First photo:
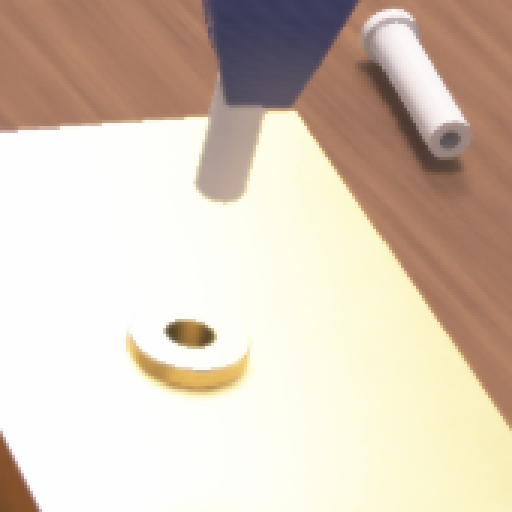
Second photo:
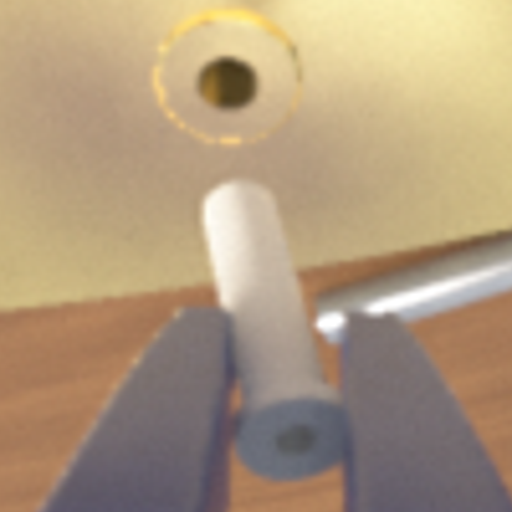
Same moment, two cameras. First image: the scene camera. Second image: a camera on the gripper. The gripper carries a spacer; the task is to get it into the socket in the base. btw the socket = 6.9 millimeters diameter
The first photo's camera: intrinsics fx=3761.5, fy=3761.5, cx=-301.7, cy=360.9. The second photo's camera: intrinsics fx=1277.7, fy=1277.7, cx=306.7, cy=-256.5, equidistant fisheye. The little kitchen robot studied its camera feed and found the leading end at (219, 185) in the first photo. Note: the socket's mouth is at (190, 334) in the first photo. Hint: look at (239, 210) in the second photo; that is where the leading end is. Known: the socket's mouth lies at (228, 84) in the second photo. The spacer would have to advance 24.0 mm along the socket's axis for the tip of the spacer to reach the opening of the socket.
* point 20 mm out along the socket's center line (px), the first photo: (212, 202)
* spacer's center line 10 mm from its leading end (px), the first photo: (234, 125)
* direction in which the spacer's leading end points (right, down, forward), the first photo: [-0.08, 0.70, 0.71]
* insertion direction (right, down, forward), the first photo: [-0.06, 0.81, 0.58]
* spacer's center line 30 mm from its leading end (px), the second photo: (294, 432)
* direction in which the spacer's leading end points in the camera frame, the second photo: [-0.18, -0.24, 0.96]
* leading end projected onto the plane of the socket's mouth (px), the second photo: (249, 84)
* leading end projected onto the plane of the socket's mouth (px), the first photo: (192, 344)
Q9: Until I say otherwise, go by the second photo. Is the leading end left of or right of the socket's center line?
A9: right
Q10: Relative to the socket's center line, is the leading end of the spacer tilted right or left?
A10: left
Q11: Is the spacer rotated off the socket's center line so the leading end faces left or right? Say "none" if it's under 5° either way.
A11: left
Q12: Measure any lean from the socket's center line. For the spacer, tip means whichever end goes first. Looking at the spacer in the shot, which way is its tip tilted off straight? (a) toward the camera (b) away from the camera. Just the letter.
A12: b
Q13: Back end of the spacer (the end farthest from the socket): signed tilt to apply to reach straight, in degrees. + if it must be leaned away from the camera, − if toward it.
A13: 1.9°
